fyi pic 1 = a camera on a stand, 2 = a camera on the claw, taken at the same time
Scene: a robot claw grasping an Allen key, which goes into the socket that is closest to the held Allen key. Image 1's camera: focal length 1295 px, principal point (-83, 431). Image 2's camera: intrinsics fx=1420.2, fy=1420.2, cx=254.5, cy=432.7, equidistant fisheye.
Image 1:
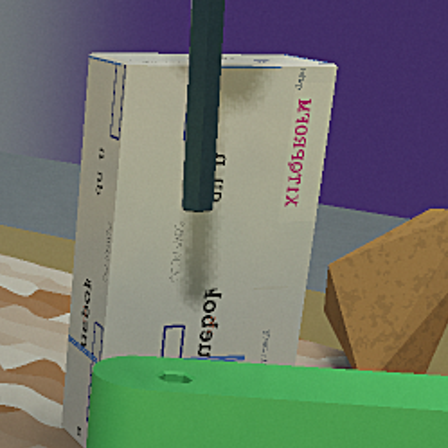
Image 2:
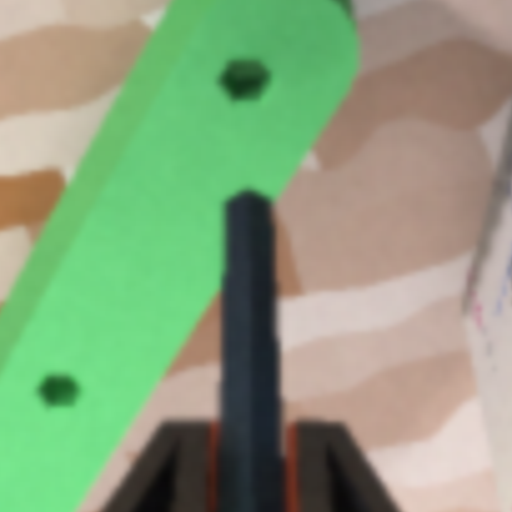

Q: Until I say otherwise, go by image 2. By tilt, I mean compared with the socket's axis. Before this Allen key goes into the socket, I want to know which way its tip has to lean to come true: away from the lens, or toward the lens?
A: Toward the lens

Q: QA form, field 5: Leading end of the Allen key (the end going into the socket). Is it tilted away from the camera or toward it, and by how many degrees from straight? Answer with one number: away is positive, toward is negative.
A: 3°

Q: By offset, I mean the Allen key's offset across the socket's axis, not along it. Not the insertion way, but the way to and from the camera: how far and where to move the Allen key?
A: 1.1 mm closer to the camera

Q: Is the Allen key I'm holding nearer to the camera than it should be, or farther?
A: It's farther than it should be.

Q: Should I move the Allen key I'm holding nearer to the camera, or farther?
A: I should move it nearer.
